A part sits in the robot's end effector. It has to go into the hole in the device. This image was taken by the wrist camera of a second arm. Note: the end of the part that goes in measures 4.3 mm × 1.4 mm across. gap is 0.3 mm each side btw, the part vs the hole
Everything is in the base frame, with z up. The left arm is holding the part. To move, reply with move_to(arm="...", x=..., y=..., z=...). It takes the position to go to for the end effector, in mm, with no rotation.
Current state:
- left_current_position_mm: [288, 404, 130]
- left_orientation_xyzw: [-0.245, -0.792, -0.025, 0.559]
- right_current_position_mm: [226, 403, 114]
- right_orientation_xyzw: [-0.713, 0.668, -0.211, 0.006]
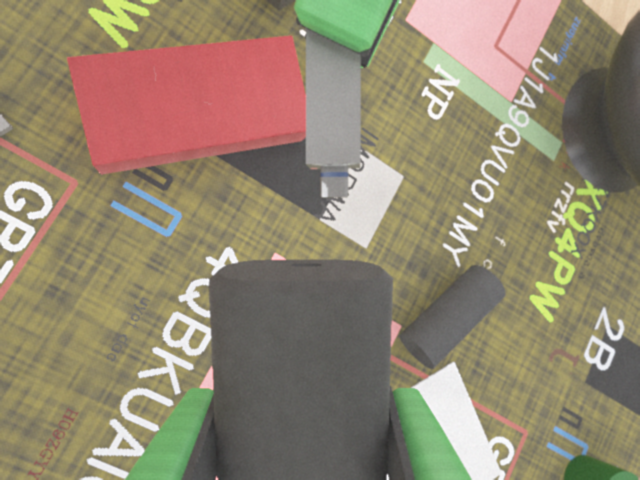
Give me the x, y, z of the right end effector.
[226, 403, 114]
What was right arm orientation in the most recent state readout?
[-0.713, 0.668, -0.211, 0.006]
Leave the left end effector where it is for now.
move_to(arm="left", x=288, y=404, z=130)
